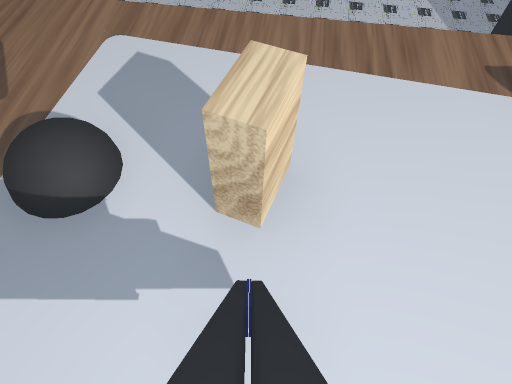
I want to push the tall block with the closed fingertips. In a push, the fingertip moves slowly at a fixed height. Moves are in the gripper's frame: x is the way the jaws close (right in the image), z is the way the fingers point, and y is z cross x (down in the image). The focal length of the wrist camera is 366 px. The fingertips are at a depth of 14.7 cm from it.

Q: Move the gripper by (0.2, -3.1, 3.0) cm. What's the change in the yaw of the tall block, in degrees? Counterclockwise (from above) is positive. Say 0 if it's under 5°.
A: 0

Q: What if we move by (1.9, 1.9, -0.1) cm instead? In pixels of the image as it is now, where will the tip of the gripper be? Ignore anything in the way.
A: (295, 337)

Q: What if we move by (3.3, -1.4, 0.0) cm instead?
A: (333, 260)
